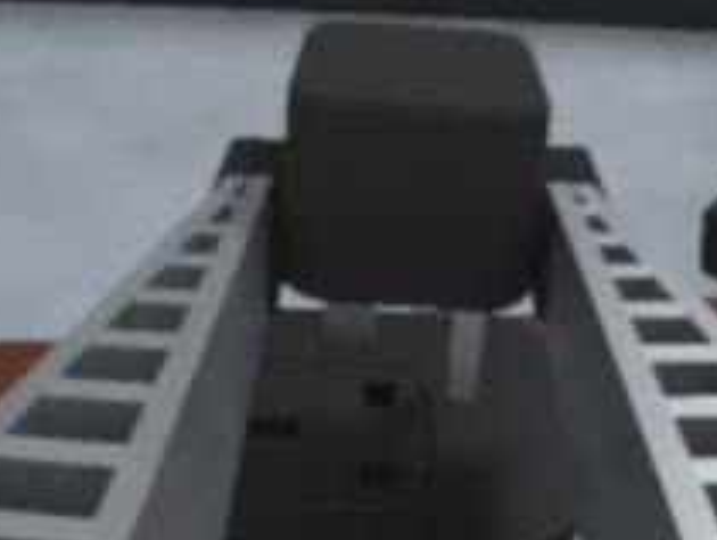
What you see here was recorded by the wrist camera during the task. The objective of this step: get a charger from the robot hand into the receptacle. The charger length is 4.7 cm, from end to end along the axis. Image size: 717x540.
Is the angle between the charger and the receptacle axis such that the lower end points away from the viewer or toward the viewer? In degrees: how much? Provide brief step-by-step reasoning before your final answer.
Lower end at (396,351)
30 mm back along its center line: (411,174)
If it were straight, that would be at (401,173)
The difference has a component of 0.3 px toward the viewer
At about 2.51 px/mm, that's 0.3 / 2.51 = 0.1 mm
Its upper end leans asin(0.1 / 30) = 0° that way
Final answer: 0°
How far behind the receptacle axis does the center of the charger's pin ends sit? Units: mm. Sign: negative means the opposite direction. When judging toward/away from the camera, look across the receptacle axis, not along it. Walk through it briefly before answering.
Lower end at (396,351), receptacle at (317,428)
Gap along the axis ≈ 11.0 mm
Pushed straight in, it lands at (394,409)
Its miss has a component of 19.3 px away from the viewer
Scale that way ≈ 3.43 px/mm
Offset = 19.3 / 3.43 = 5.6 mm
Final answer: +5.6
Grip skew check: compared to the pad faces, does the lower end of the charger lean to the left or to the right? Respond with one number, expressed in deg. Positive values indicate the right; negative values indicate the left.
-3
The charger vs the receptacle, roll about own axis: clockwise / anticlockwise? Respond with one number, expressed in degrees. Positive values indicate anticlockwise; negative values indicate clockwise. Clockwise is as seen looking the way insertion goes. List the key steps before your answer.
Across its lower end, its midline runs from (323,346) to (469,355)
Matched to the receptacle, that would run from (323,346) to (469,355)
So it's rolled about 0°
Final answer: 0
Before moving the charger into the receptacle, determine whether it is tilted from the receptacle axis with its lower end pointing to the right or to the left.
left
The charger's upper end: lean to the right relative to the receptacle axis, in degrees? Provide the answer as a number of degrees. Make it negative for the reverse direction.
+3
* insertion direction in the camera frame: [-0.01, 0.95, 0.31]
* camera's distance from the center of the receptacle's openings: 18.7 cm
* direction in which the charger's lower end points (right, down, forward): [-0.05, 0.95, 0.32]
